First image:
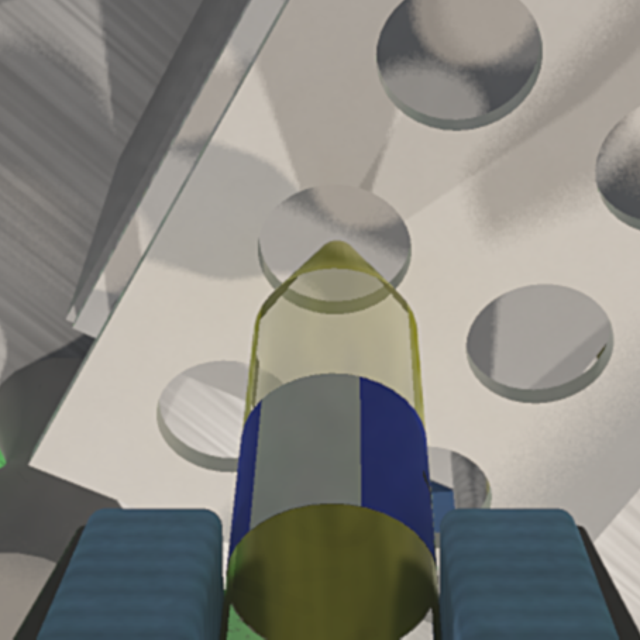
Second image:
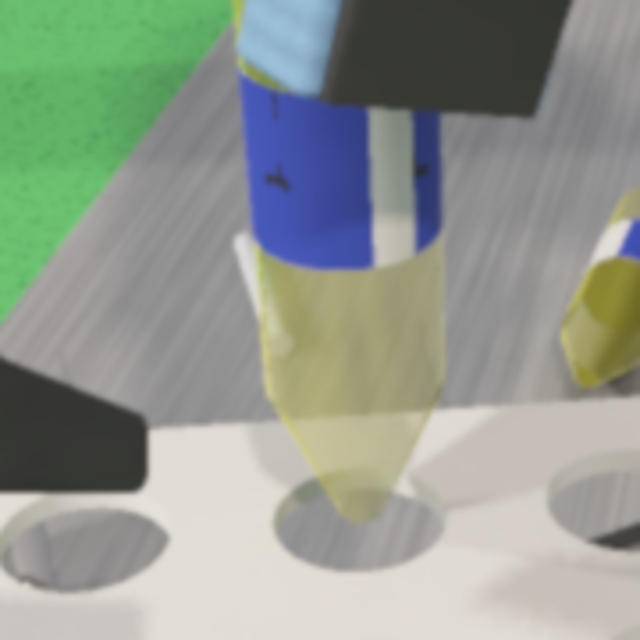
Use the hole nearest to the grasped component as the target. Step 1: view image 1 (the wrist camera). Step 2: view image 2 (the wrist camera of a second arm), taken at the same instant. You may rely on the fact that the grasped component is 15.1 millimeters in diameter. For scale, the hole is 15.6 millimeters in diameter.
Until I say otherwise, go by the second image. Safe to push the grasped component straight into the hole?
Yes. It's lined up and straight, so push it straight in.
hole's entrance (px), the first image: [334, 251]
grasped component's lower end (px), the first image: [337, 256]
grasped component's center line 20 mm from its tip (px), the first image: [335, 382]
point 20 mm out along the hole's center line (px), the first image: [332, 376]
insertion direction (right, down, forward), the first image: [0.00, -0.46, 0.89]
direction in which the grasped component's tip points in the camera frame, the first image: [0.00, -0.46, 0.89]
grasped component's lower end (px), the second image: [361, 510]
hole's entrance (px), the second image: [359, 518]
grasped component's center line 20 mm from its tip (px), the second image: [352, 315]
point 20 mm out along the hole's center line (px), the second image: [349, 324]
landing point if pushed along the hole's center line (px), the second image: [362, 519]
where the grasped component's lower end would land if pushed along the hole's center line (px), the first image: [337, 250]
